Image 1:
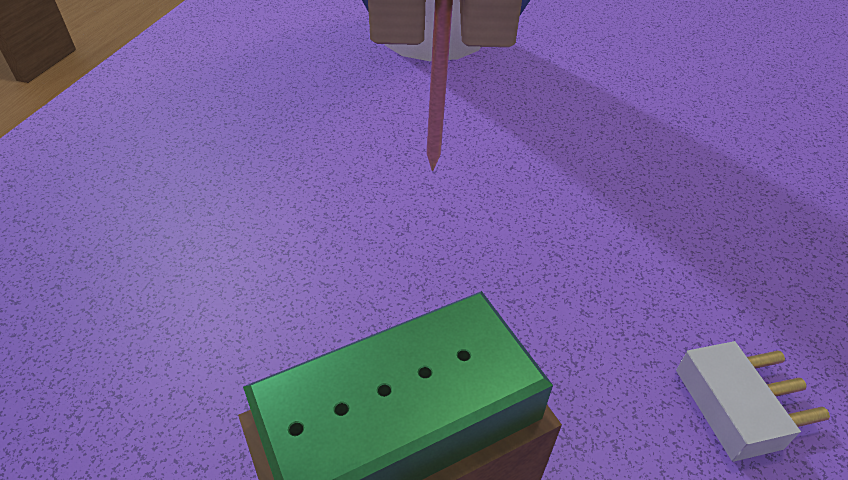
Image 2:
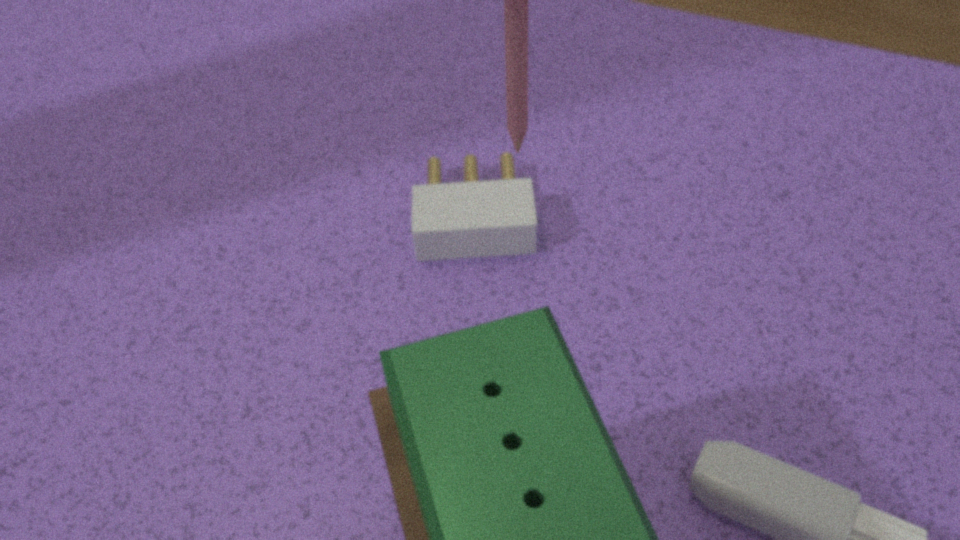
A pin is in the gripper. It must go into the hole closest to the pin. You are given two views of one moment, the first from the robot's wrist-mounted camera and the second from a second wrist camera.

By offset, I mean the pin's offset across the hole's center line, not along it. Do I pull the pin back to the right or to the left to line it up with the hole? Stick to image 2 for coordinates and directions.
left
